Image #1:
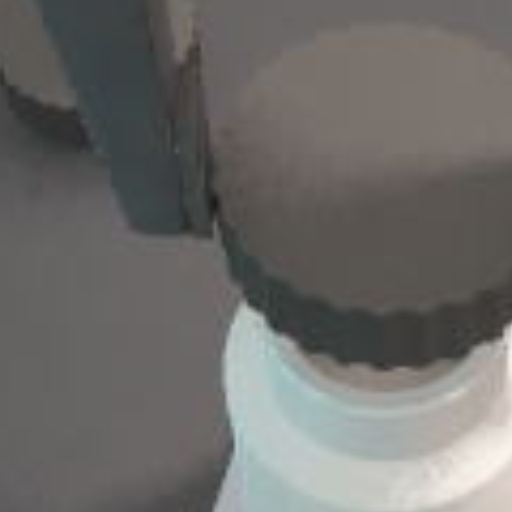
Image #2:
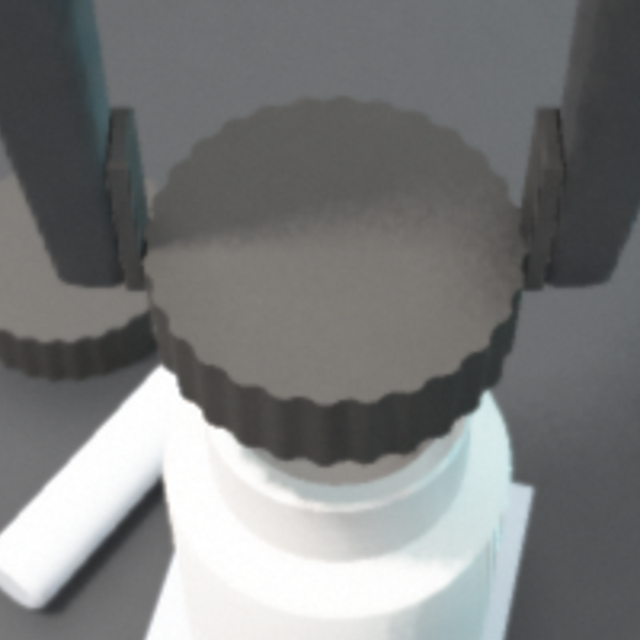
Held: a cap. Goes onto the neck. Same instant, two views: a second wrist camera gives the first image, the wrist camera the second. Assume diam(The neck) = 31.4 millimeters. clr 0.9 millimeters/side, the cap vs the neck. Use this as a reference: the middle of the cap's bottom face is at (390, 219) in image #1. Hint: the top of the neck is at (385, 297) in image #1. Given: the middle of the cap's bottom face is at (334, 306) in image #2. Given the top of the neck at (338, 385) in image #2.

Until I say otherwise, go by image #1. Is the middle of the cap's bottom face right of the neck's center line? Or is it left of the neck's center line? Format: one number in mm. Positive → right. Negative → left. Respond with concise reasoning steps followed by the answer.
Bottom at (390, 219), neck at (385, 297)
Gap along the axis ≈ 16.4 mm
Pushed straight on, it lands at (390, 294)
Its miss has a component of 4.4 px right
Scale that way ≈ 8.24 px/mm
Offset = 4.4 / 8.24 = 0.5 mm
Answer: +0.5
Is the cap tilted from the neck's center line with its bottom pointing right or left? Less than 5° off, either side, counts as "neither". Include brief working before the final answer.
Bottom at (390, 219)
10 mm back along its center line: (390, 168)
If it were straight, that would be at (391, 168)
The difference has a component of 0.1 px left
At about 9.27 px/mm, that's 0.1 / 9.27 = 0.0 mm
Its back end leans asin(0.0 / 10) = 0° that way
Answer: neither
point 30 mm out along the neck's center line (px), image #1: (386, 152)
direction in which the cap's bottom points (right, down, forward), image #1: [0.00, 0.58, 0.82]
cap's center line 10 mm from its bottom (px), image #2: (334, 250)
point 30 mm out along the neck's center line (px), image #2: (340, 225)
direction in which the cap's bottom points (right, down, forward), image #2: [0.00, 0.61, 0.79]
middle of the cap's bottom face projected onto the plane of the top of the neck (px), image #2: (333, 388)
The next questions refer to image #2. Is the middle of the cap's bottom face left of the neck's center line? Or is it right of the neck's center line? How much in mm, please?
left, 0.5 mm
